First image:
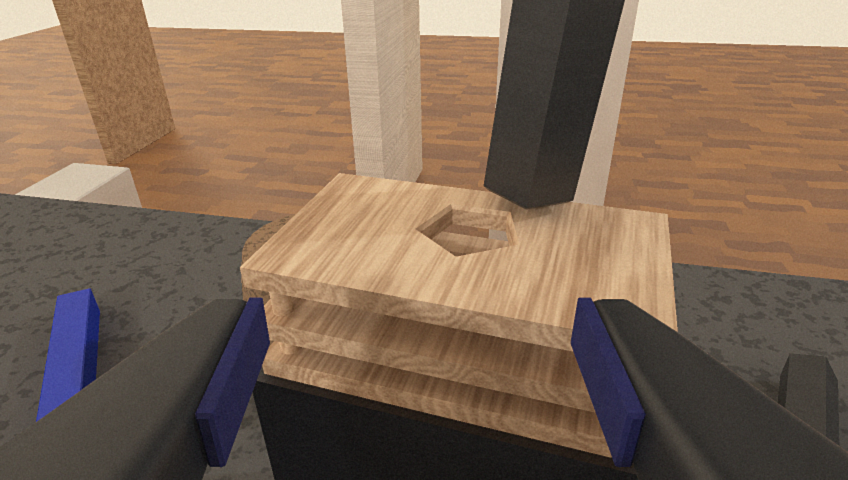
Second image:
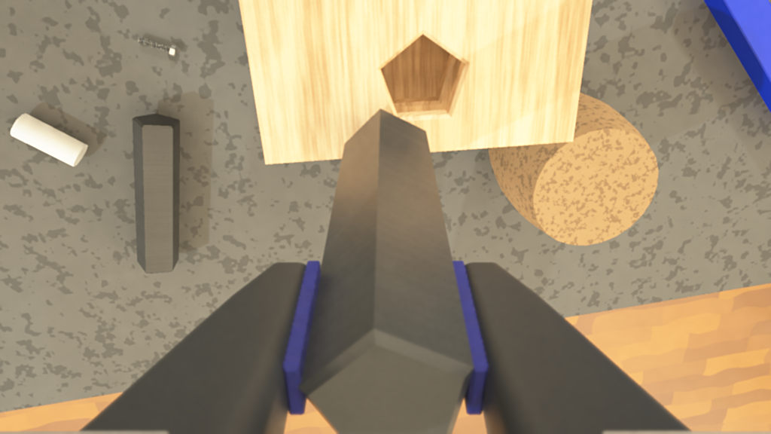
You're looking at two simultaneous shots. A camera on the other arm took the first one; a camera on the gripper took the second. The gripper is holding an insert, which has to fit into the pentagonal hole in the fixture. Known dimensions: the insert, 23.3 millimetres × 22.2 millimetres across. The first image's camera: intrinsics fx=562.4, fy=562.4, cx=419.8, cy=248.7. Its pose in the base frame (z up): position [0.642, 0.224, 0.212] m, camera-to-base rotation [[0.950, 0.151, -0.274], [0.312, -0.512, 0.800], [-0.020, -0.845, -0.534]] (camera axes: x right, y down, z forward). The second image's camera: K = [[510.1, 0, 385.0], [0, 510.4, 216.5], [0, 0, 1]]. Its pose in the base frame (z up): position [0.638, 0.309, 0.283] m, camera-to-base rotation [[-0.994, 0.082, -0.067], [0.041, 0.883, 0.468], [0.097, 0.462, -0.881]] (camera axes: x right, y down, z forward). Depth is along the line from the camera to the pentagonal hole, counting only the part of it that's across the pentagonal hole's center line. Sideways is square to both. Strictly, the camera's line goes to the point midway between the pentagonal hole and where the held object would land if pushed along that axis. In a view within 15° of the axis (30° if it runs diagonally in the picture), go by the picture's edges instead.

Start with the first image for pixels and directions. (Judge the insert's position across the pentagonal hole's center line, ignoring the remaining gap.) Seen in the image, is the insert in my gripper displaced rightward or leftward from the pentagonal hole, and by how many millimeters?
Rightward, 14.1 mm

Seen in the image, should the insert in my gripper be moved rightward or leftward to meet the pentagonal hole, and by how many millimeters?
Leftward, 14.1 mm

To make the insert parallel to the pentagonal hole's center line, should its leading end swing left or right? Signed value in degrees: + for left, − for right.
-6

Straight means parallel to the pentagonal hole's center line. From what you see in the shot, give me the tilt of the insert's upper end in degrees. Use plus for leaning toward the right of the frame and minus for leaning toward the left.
6°

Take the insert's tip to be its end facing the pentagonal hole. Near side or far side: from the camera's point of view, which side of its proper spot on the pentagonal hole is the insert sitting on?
Far side

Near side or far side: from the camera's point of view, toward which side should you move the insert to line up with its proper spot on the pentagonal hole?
Near side

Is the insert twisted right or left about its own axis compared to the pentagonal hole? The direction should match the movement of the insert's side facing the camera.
right

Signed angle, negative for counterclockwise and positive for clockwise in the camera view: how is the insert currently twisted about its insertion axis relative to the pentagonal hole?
-7°

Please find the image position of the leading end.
(527, 191)

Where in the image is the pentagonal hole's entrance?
(470, 228)

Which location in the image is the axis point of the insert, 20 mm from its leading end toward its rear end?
(542, 118)

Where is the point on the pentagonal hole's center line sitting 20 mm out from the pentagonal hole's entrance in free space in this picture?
(472, 152)

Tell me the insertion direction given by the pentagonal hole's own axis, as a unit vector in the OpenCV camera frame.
[0.02, 0.85, 0.53]

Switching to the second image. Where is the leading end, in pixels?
(387, 148)

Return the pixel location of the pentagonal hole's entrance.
(423, 81)

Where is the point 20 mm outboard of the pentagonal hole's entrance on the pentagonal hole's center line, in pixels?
(437, 100)

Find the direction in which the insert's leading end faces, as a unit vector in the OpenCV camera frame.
[0.00, -0.49, 0.87]

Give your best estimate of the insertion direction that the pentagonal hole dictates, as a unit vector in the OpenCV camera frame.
[-0.10, -0.46, 0.88]

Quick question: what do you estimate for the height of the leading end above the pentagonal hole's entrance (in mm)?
3.4

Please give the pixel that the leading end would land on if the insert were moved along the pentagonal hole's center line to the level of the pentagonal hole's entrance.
(386, 144)

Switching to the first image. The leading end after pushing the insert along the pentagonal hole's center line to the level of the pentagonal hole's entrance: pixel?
(526, 202)
